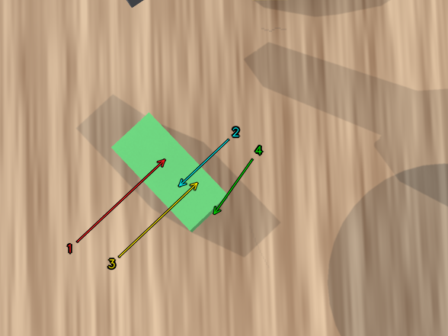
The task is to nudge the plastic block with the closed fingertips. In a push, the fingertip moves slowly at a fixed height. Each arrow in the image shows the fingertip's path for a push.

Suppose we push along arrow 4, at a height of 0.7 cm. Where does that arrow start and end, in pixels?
From [252, 159] to [214, 213]

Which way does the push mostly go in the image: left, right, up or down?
down

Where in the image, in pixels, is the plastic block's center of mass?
[170, 173]

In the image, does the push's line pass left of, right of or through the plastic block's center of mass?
Right of it

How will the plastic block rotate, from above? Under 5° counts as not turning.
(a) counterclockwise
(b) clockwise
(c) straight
b
